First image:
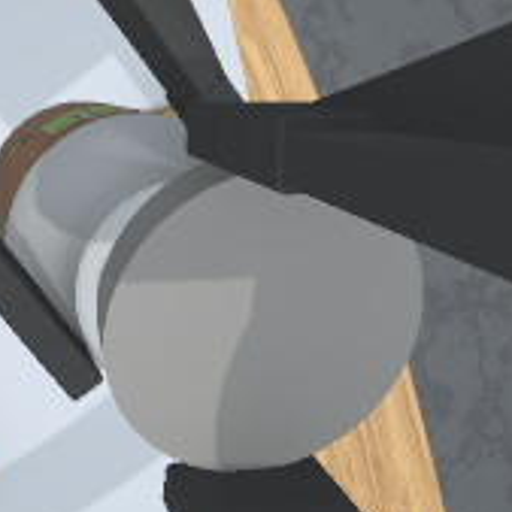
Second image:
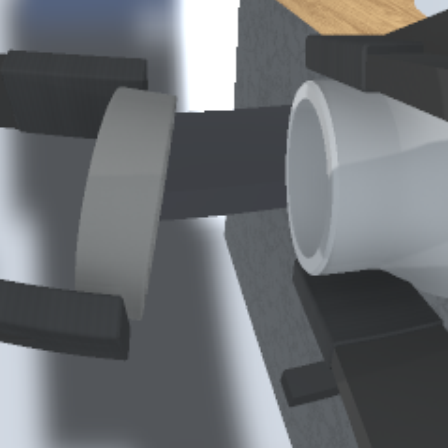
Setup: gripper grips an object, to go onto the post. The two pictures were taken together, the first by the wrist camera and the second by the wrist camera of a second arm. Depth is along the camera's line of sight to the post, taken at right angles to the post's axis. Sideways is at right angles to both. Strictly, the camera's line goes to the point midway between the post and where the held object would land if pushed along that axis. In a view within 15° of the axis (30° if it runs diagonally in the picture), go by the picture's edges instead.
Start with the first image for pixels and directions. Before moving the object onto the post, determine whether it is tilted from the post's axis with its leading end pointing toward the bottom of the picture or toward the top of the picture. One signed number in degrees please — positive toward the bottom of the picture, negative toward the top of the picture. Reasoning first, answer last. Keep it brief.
Leading end at x=250, y=301
10 mm back along its center line: x=268, y=326
If it were straight, that would be at x=276, y=320
The difference has a component of 5.6 px toward the bottom of the picture
At about 6.21 px/mm, that's 5.6 / 6.21 = 0.9 mm
Its rear end leans asin(0.9 / 10) = 5° that way, so its leading end points toward the top of the picture
=> -5
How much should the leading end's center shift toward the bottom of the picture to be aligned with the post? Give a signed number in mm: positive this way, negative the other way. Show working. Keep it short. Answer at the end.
Leading end at x=250, y=301, post at x=186, y=288
Gap along the axis ≈ 33.1 mm
Pushed straight on, it lands at x=186, y=254
Its miss has a component of 34.3 px toward the top of the picture
Scale that way ≈ 4.64 px/mm
Offset = 34.3 / 4.64 = 7.4 mm
=> 7.4
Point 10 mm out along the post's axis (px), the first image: x=202, y=302
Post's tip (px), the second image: x=304, y=178
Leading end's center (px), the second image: x=159, y=208
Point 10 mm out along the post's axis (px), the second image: x=262, y=180
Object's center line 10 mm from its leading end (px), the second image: x=114, y=200
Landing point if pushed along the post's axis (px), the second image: x=309, y=205
